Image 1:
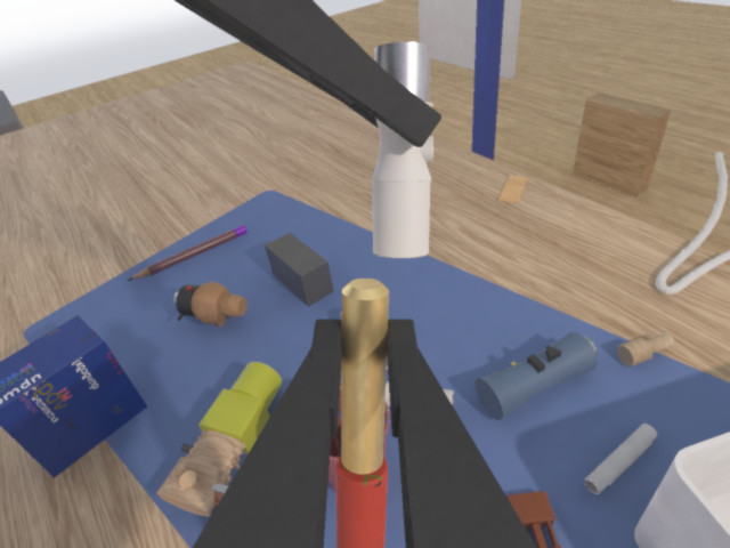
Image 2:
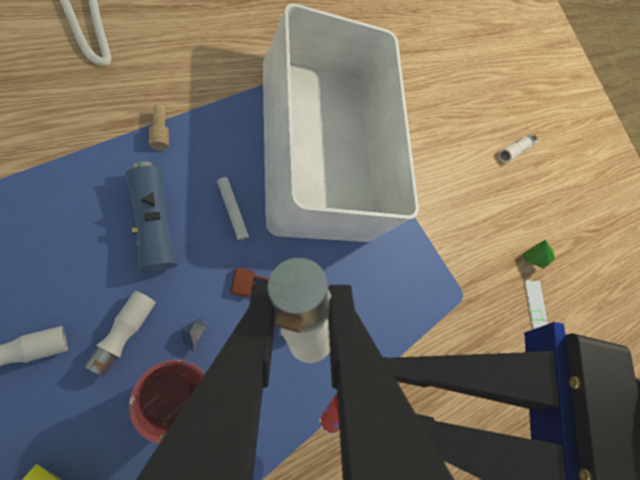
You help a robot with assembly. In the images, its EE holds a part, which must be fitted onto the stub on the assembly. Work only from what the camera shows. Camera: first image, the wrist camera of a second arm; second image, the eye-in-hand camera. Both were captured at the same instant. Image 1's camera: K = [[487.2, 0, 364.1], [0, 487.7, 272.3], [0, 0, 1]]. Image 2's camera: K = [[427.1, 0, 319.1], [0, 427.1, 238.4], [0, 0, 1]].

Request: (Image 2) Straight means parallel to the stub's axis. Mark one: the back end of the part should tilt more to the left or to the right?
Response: right
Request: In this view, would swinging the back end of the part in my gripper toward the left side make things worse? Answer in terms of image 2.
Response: Yes
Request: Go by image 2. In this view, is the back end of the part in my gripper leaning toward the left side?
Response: Yes
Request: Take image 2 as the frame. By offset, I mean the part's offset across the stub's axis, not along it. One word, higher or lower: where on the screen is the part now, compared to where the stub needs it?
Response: higher
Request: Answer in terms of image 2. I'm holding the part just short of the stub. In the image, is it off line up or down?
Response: up
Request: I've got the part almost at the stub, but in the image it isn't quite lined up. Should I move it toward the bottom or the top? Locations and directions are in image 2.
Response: bottom
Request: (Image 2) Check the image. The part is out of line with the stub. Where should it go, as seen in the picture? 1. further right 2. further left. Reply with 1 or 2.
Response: 1
